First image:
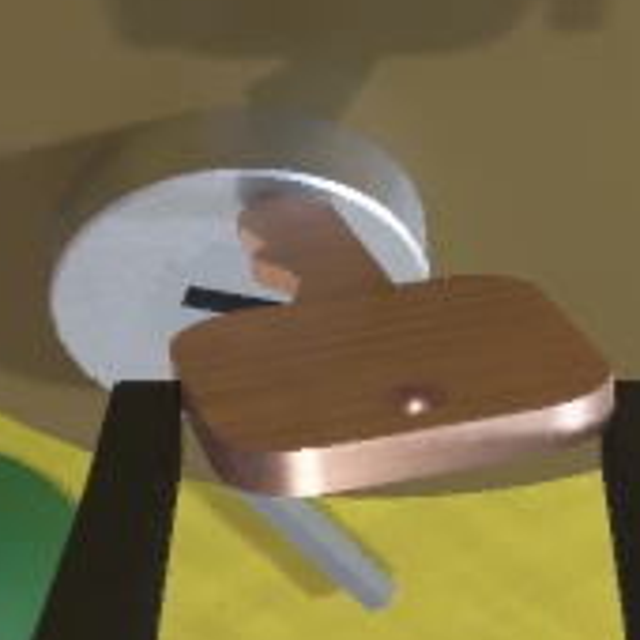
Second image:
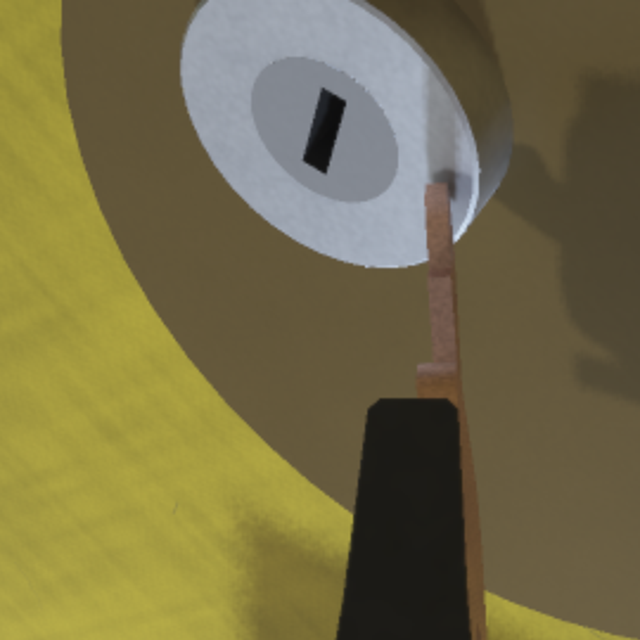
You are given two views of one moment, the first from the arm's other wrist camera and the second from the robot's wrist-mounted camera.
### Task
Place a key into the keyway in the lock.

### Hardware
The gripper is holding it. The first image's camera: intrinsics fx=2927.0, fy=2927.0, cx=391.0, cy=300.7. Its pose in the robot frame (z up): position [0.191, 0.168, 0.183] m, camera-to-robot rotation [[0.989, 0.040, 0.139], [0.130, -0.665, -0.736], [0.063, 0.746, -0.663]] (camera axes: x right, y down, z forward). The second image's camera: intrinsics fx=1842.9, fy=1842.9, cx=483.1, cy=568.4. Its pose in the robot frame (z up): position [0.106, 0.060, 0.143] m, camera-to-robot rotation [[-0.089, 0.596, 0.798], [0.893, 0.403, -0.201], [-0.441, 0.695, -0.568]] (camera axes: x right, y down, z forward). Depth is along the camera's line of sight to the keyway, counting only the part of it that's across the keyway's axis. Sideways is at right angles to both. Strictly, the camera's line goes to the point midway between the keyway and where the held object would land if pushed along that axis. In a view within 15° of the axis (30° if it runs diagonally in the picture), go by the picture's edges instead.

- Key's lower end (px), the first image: (267, 211)
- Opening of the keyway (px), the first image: (241, 305)
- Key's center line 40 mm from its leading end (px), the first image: (403, 401)
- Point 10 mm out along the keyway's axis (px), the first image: (245, 406)
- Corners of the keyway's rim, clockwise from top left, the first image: (188, 284), (301, 304), (292, 325), (180, 305)
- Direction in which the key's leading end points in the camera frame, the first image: [-0.25, -0.32, 0.92]
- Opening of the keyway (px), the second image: (324, 131)
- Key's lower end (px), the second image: (437, 193)
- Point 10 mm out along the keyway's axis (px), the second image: (264, 199)
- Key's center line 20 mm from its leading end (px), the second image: (447, 389)
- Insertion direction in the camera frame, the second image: [0.44, -0.69, 0.57]
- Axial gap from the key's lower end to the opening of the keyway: 0.8 mm
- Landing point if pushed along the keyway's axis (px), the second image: (442, 187)
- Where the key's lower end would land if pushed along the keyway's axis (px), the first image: (266, 203)
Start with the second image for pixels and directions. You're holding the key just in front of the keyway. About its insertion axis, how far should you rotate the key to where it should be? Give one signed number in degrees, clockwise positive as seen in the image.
+19°
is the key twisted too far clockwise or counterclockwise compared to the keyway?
counterclockwise
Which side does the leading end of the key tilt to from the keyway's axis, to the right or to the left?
Left
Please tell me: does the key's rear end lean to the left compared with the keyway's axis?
No
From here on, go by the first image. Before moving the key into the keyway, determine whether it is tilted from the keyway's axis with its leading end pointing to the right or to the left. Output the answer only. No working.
Left
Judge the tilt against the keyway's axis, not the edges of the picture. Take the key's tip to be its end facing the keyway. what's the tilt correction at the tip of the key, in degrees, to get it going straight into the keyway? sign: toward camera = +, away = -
+29°
